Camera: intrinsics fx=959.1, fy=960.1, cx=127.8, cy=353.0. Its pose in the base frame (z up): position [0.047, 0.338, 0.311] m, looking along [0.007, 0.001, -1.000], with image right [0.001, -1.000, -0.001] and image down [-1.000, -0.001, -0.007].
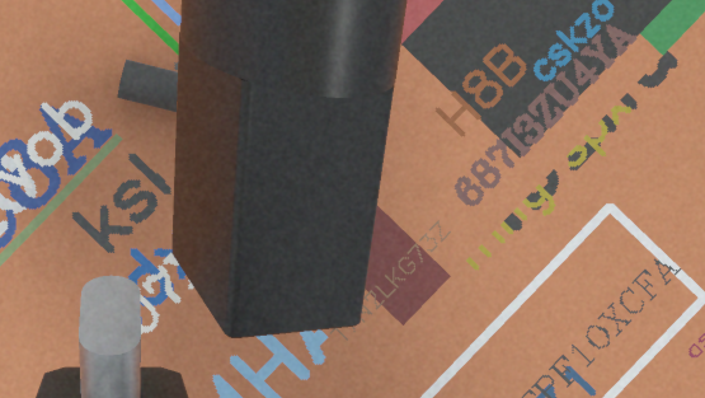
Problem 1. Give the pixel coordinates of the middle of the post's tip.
[110, 313]

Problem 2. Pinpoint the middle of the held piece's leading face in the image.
[259, 286]

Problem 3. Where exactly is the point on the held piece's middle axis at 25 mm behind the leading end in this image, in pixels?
[279, 50]

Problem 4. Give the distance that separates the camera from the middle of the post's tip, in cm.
10.5 cm

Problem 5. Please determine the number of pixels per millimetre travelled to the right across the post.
9.1

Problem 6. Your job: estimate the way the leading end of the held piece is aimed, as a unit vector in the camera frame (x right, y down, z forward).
[-0.01, 0.87, 0.49]

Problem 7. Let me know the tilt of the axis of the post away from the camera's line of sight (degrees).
52 degrees

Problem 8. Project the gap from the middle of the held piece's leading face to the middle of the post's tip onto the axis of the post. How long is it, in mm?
2.8 mm

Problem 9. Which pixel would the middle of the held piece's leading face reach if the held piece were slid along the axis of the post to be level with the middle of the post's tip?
[257, 307]

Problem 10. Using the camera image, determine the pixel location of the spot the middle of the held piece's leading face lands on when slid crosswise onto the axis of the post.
[109, 292]

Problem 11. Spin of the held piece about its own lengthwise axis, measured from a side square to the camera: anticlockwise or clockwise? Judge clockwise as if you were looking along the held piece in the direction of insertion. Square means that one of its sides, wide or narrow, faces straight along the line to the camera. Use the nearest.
Anticlockwise

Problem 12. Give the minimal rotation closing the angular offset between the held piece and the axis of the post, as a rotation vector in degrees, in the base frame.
[0, -11, 0]

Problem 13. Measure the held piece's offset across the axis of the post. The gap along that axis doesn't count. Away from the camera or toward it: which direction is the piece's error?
Away from the camera.

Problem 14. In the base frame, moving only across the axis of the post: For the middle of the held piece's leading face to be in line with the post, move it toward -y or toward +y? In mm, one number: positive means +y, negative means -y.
+16.2

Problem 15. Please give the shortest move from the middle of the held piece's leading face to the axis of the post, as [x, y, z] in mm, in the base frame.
[-0.7, 16.2, 0.9]

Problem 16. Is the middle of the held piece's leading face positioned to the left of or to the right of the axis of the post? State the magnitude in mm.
Right, 16.1 mm

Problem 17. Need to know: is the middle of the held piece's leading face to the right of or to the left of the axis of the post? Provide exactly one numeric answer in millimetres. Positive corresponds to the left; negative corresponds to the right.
-16.1

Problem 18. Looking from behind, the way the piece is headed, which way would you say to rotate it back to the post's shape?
Clockwise.

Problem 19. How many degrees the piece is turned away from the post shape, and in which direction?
13° counterclockwise

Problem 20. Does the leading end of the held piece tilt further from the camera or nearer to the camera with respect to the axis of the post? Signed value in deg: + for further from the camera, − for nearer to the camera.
-11

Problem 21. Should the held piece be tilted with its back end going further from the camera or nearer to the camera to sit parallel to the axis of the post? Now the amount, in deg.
Nearer, 11 degrees
